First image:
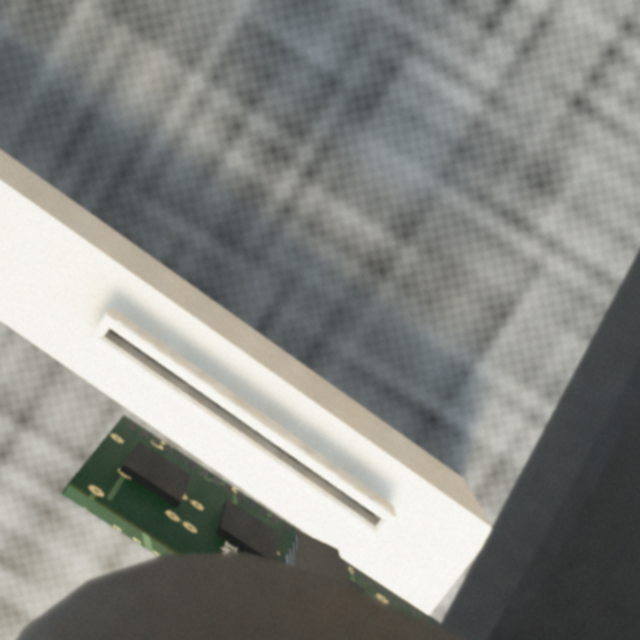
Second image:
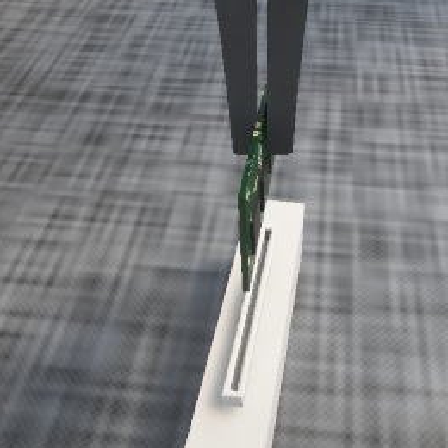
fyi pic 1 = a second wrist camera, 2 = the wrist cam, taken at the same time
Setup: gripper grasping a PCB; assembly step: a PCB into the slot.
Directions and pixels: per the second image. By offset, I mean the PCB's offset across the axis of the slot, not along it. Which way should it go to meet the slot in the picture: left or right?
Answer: Left

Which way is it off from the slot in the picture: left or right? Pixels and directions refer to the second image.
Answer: Right

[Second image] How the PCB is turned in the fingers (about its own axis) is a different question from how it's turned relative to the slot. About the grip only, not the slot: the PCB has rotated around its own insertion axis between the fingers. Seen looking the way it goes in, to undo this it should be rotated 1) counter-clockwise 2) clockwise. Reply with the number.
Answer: 1

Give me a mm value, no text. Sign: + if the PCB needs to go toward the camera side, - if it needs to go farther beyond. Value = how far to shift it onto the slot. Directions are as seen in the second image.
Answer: 10.5

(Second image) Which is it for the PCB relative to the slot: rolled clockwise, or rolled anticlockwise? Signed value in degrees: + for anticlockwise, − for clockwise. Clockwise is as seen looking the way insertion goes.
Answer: +1.6

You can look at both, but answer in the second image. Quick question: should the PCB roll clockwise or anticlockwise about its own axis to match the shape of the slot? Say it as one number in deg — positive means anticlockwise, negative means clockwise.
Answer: -1.6
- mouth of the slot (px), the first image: [244, 429]
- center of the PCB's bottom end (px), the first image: [290, 529]
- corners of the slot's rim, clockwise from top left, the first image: [111, 329], [380, 517], [373, 526], [105, 338]
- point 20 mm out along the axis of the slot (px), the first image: [237, 460]
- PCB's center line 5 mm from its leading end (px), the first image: [289, 542]
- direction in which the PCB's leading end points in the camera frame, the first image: [0.01, -0.13, 0.99]
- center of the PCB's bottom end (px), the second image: [262, 206]
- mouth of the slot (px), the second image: [252, 299]
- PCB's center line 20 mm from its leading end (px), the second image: [262, 152]
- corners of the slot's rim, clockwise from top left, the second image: [265, 229], [270, 230], [237, 388], [230, 387]
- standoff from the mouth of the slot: 0.0298 m
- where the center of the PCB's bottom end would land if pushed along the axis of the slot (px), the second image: [263, 271]
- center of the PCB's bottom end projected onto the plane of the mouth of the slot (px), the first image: [290, 471]

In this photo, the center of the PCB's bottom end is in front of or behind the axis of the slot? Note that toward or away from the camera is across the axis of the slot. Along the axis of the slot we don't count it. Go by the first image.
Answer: behind

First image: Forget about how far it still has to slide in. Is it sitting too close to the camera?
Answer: No

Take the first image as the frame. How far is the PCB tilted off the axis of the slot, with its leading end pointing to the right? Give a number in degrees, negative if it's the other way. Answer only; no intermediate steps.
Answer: +0.2

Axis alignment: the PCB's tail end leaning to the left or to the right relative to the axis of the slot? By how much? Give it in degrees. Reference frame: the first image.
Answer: 0.2° left
